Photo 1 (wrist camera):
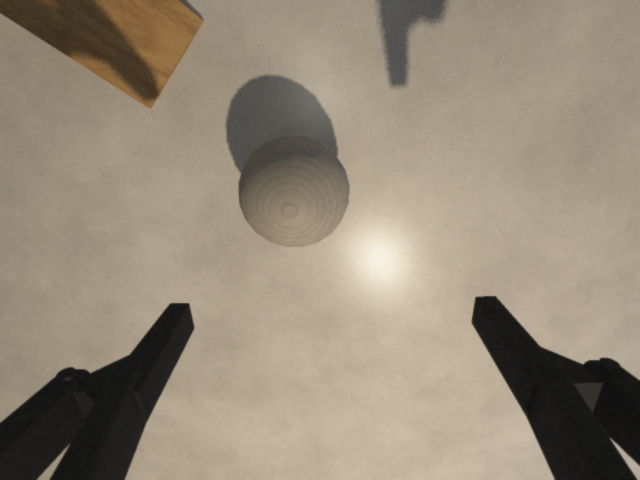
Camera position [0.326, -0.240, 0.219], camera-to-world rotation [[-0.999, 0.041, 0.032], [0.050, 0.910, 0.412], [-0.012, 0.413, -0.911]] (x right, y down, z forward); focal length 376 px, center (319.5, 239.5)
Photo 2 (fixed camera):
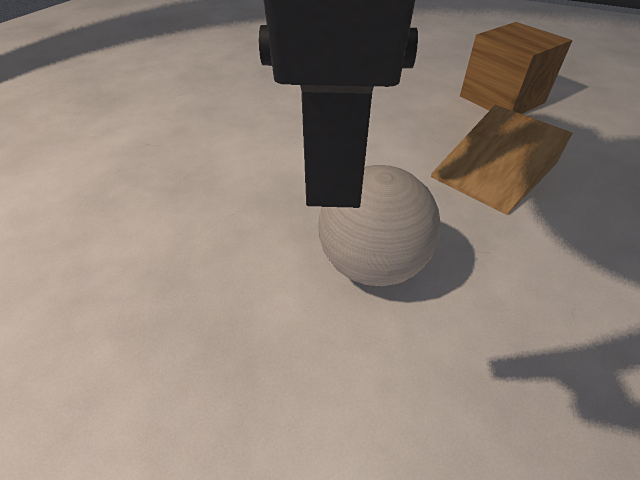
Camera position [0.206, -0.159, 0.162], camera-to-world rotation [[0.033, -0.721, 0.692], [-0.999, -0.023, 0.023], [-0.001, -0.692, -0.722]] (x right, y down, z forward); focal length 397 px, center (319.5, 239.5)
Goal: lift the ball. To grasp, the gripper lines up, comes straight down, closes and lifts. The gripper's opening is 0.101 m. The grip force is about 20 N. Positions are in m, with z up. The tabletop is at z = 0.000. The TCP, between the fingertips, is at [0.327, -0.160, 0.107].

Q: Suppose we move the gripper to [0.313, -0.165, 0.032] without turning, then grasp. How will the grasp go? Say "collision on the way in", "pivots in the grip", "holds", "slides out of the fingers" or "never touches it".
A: collision on the way in

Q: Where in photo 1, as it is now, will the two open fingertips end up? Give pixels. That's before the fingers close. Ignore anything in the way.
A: [262, 225] and [452, 220]

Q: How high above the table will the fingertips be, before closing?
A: 0.032 m
